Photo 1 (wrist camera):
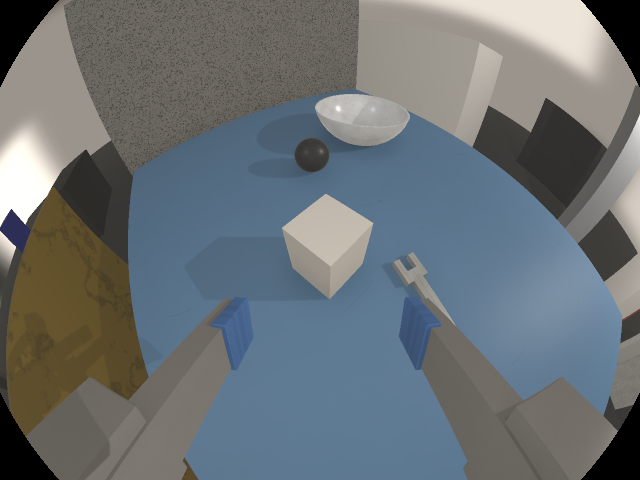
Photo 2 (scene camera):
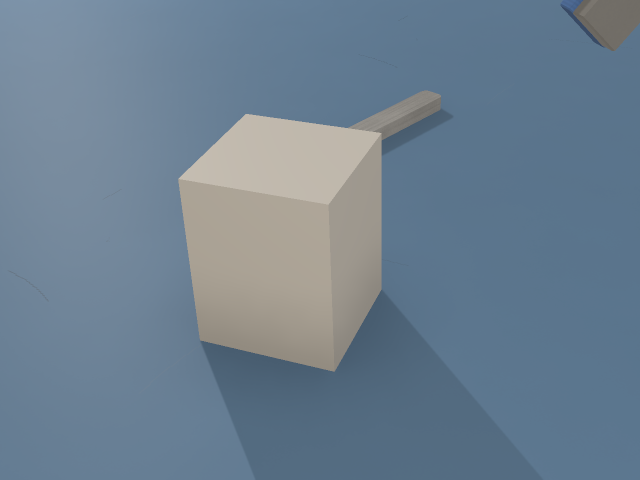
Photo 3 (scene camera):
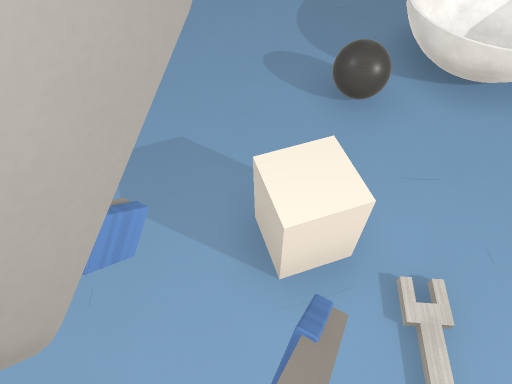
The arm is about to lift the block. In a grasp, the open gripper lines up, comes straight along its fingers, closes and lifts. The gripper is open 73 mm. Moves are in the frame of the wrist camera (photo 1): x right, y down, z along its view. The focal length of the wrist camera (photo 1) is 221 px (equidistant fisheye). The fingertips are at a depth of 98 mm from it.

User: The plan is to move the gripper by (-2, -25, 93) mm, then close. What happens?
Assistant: It slips out as the fingers close.

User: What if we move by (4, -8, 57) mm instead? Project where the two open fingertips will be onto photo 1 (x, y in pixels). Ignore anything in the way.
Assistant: (279, 281) and (380, 281)

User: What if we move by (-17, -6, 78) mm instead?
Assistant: (259, 279) and (348, 279)

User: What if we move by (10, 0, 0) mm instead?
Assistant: (270, 319) and (419, 316)

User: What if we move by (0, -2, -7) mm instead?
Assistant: (246, 318) and (407, 318)
